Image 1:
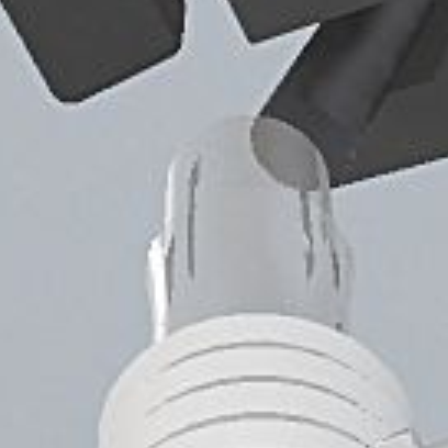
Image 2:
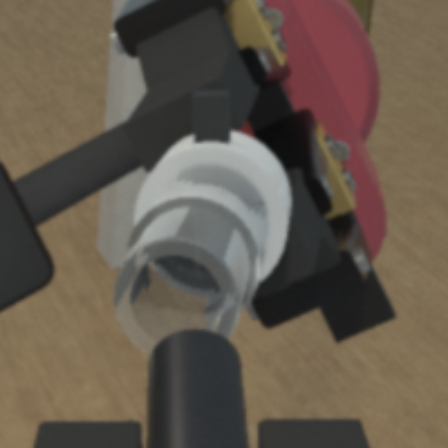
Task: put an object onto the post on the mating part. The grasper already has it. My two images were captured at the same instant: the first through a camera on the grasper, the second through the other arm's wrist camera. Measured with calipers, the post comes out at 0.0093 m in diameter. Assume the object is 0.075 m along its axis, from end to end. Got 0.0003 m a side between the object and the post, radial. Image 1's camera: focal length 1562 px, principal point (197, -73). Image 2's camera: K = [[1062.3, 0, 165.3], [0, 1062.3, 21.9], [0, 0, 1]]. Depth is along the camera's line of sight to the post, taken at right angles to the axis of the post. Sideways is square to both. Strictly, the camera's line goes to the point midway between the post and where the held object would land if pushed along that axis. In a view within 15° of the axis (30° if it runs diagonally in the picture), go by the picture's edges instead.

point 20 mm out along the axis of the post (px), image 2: (190, 249)
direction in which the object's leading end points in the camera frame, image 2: [-0.15, 0.07, -0.99]
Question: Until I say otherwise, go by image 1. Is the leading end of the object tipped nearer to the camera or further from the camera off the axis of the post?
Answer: further
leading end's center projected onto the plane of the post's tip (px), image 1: (281, 131)
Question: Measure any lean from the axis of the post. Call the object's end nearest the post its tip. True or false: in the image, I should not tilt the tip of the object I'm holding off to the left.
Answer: True
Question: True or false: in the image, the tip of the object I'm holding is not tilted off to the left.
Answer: False
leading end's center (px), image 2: (175, 301)
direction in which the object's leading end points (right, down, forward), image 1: [0.01, -0.38, 0.92]
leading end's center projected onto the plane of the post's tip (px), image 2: (176, 359)
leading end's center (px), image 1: (248, 183)
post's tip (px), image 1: (299, 145)
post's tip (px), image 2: (194, 366)
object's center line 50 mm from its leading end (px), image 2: (223, 192)
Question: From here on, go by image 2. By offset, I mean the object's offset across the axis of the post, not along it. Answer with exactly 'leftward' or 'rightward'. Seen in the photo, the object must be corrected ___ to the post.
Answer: rightward
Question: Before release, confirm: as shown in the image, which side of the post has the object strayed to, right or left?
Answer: Left
